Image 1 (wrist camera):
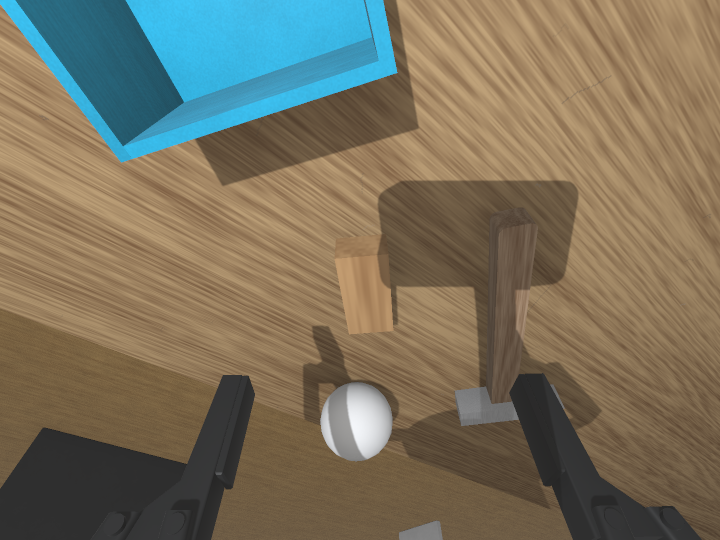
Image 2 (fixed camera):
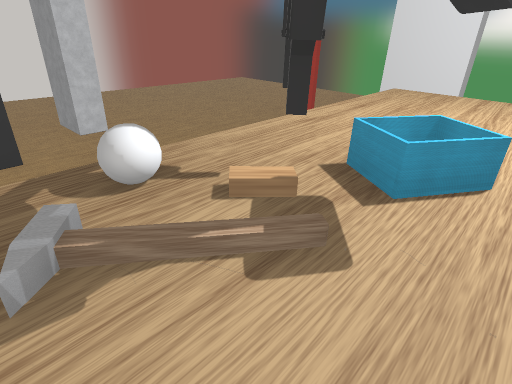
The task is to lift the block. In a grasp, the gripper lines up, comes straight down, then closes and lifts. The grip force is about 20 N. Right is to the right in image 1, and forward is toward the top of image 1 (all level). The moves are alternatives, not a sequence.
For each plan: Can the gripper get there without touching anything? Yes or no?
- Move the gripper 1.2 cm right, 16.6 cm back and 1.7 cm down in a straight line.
Yes
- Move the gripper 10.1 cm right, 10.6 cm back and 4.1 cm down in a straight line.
Yes
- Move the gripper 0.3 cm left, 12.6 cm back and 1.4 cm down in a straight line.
Yes
